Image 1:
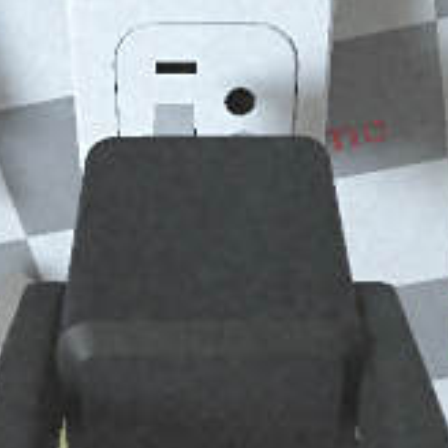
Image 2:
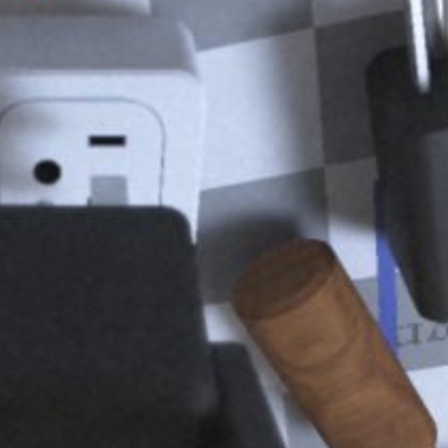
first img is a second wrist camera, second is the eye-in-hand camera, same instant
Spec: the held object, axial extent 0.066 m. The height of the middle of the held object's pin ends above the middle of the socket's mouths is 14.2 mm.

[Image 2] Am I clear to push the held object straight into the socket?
Yes. It's lined up and straight, so guide it straight in.
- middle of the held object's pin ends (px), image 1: (206,141)
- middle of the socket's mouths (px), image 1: (206,101)
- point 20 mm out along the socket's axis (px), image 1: (206,160)
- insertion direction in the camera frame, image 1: [0.00, -0.63, 0.78]
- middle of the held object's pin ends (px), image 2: (78,210)
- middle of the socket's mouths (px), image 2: (78,172)
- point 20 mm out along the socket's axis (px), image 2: (78,226)
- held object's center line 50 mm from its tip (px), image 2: (75,388)
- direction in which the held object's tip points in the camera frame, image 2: [0.01, -0.63, 0.78]
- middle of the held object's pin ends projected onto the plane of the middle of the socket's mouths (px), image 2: (78,173)
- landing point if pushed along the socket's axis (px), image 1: (206,101)
